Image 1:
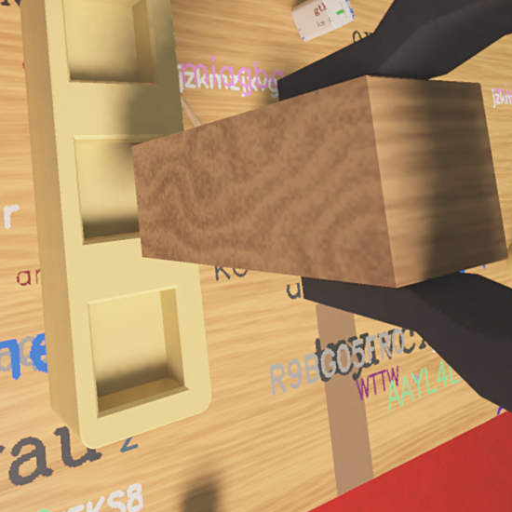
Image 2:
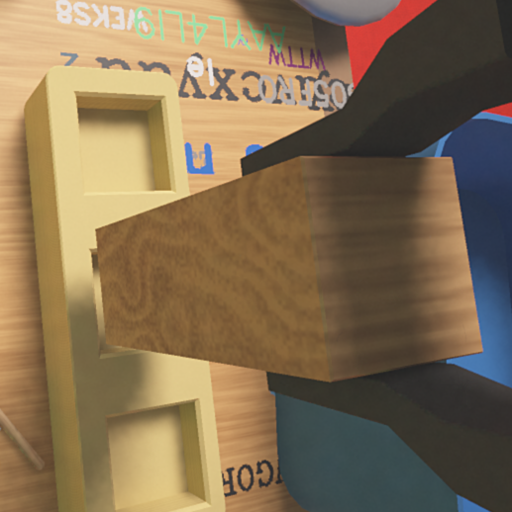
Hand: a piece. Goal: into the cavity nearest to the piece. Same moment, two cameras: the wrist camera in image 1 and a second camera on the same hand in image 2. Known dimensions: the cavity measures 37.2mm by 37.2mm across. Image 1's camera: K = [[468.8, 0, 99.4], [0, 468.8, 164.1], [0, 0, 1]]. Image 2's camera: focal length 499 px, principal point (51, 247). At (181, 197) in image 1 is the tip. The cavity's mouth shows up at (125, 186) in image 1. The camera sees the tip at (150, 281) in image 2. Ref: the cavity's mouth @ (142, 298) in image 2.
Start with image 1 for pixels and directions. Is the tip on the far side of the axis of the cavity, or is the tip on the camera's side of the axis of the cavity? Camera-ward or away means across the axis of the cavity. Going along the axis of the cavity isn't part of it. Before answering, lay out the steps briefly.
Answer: Image 1: tip at (181, 197), cavity at (125, 186)
Image 2: tip at (150, 281), cavity at (142, 298)
Let g be the gap along the axis, d the offset away from image 1's camera, and s the offset downward in image 1
s ≈ 6.3 mm
In image 1 it looks 18.4 mm out along the axis: 0.49 g + 0.87 d - 0.03 s = 18.4
In image 2 it looks 2.8 mm out along the axis: 0.49 g - 0.87 d - 0.08 s = 2.8
Solving: g = 22.3 mm, d = 8.8 mm
=> far side
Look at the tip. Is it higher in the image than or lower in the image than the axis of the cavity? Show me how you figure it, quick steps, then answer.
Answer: Tip at (181, 197), cavity at (125, 186)
Gap along the axis ≈ 22.5 mm
Pushed straight in, it lands at (147, 200)
Its miss has a component of 16.4 px down in the image
Scale that way ≈ 2.62 px/mm
Offset = 16.4 / 2.62 = 6.3 mm
=> lower
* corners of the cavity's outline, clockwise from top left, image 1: (76, 138), (161, 137), (171, 230), (85, 241)
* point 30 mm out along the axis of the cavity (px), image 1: (170, 179)
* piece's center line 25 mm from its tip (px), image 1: (231, 192)
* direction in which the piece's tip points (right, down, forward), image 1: [-0.43, 0.12, 0.89]
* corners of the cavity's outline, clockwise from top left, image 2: (92, 252), (179, 246), (190, 342), (102, 354)
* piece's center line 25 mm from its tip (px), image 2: (196, 277)
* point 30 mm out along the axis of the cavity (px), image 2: (189, 297)
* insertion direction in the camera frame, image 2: [-0.32, 0.11, 0.94]
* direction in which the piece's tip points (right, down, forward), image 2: [-0.32, 0.11, 0.94]
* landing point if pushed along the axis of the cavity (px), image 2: (119, 284)
